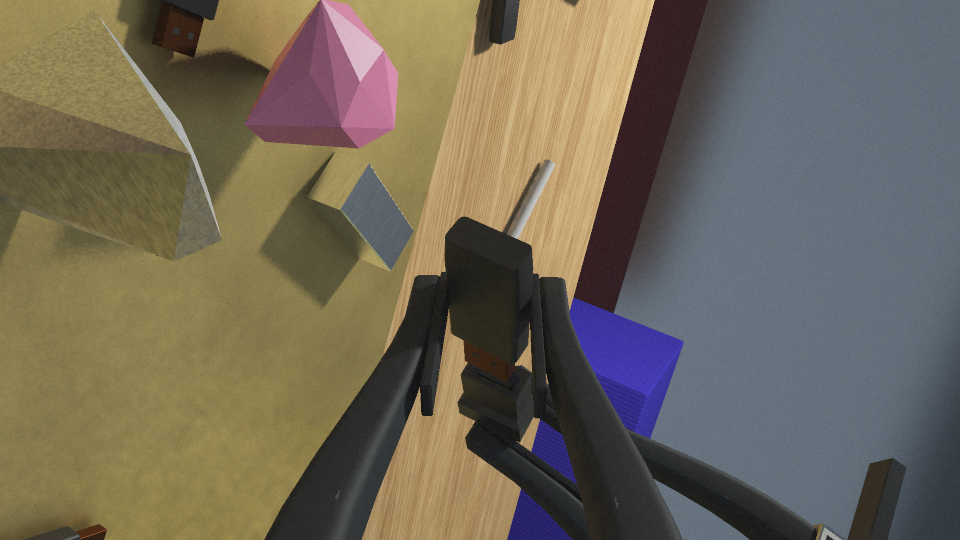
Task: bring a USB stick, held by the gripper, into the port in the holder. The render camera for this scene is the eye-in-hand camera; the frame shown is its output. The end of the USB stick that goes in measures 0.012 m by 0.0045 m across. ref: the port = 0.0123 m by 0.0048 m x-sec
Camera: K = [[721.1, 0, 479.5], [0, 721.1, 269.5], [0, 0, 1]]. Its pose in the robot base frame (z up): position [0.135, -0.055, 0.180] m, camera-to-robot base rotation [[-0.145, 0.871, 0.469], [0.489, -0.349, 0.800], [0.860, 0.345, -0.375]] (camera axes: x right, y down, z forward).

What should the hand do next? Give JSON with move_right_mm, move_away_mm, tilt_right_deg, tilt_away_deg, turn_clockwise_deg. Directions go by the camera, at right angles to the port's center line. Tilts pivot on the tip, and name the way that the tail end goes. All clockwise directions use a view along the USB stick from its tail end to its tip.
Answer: {"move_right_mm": 1.4, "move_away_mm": 1.4, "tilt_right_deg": -2, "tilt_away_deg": -2, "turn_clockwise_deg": -3}

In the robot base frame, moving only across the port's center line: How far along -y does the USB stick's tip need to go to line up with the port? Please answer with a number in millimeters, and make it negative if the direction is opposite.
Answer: -1.7

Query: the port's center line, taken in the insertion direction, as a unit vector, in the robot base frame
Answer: [0.88, 0.47, -0.05]

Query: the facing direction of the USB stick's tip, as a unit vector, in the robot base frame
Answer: [0.91, 0.42, -0.06]

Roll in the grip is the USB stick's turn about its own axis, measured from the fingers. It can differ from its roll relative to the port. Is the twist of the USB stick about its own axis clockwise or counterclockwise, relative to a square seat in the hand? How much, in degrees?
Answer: Clockwise, 29 deg
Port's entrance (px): (495, 373)
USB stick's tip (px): (489, 364)
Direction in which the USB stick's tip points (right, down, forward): [0.02, 0.62, 0.78]
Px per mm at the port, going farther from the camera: 3.5
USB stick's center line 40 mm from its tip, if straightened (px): (480, 269)
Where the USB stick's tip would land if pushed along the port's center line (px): (491, 379)
